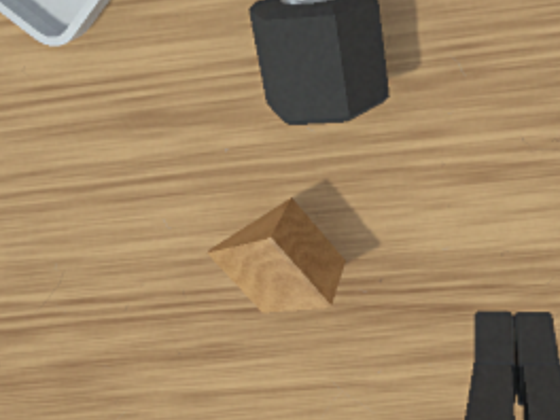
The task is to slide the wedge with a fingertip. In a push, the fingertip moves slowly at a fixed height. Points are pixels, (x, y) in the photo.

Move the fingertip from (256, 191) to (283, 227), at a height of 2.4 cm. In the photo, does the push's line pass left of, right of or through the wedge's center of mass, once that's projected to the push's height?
Right of it

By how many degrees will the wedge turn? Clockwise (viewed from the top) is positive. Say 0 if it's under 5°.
11
